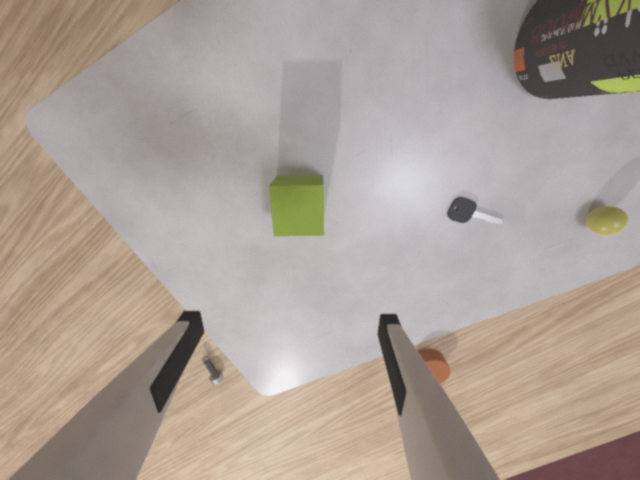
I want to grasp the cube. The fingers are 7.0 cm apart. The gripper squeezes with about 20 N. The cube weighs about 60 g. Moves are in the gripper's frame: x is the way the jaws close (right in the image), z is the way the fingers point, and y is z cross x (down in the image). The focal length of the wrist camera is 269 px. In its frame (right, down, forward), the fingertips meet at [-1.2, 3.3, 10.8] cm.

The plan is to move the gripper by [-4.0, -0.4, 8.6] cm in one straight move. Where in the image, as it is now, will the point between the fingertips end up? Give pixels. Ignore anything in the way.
[244, 230]

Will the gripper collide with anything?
No
